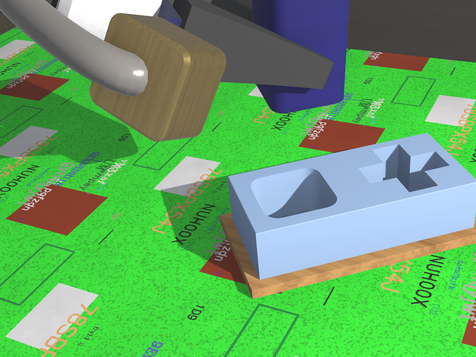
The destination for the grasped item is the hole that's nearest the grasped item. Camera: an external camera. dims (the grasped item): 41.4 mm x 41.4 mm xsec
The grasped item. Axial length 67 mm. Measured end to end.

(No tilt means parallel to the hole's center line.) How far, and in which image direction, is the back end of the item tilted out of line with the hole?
2.5° to the right
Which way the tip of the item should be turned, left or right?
It should be turned to the right.
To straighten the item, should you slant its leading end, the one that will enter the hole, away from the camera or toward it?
toward
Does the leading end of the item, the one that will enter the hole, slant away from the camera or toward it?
away
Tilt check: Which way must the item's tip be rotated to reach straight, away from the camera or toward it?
The tip must be rotated 5.4° toward the camera.
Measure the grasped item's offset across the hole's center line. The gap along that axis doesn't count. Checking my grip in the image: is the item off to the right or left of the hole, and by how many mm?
Right, 6 mm
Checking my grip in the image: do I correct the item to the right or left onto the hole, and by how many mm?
Left, 6 mm
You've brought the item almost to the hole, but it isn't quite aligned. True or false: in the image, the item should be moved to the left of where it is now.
True
